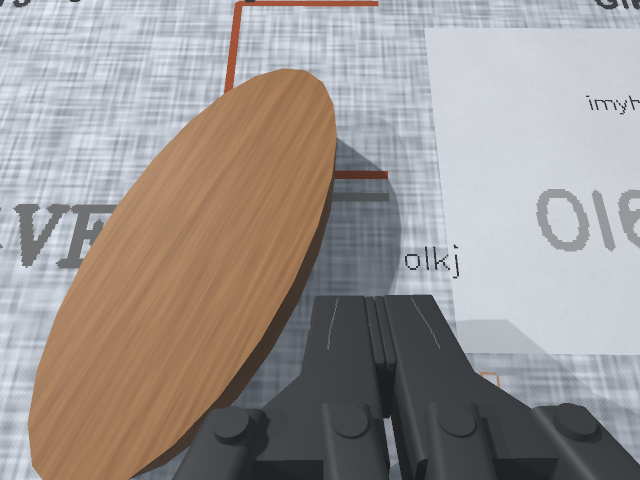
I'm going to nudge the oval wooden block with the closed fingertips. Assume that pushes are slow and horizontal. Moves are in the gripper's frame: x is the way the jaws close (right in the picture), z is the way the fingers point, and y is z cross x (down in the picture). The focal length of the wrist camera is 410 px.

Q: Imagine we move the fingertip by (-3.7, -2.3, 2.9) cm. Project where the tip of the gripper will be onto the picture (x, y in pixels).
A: (206, 167)

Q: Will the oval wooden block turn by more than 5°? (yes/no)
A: yes
